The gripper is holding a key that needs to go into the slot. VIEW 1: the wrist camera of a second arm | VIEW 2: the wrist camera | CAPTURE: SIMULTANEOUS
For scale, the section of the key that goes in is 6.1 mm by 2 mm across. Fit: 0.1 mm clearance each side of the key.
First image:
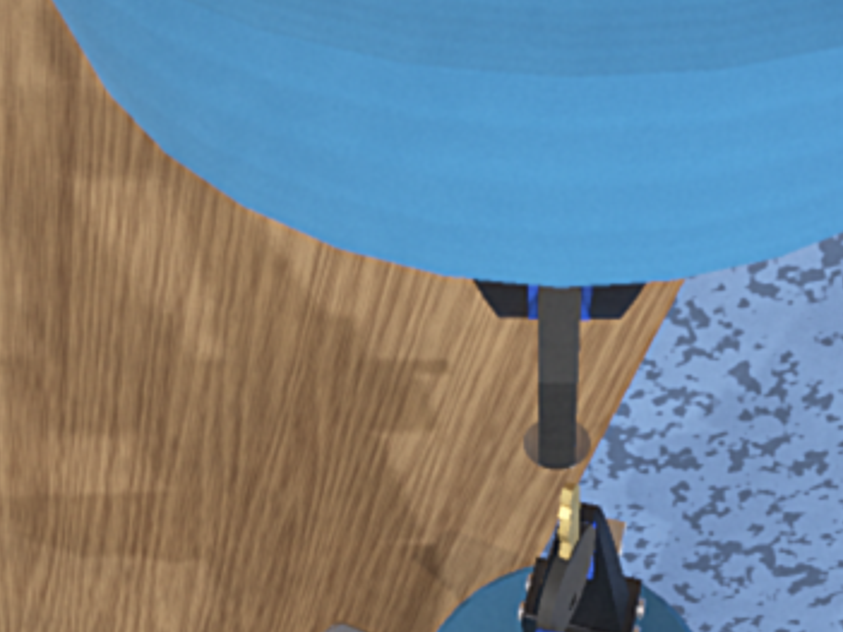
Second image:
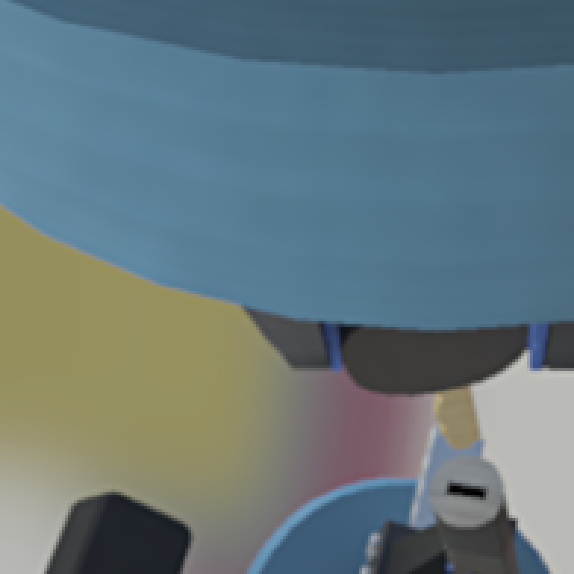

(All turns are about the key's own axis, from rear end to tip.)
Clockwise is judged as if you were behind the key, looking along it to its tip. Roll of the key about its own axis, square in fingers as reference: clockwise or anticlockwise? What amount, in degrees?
10.3° anticlockwise
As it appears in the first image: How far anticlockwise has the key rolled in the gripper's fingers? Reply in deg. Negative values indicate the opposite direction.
-10.3
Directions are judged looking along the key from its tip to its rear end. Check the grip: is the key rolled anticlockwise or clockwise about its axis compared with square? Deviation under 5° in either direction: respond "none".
Clockwise
